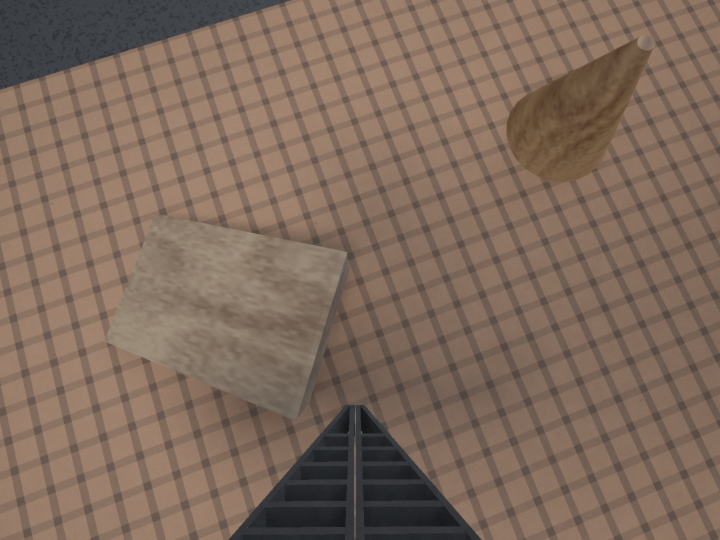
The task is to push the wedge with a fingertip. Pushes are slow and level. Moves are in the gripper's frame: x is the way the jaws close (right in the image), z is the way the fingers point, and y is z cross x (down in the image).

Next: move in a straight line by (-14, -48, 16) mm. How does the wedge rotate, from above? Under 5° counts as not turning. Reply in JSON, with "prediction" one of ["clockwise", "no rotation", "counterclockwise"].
{"prediction": "counterclockwise"}
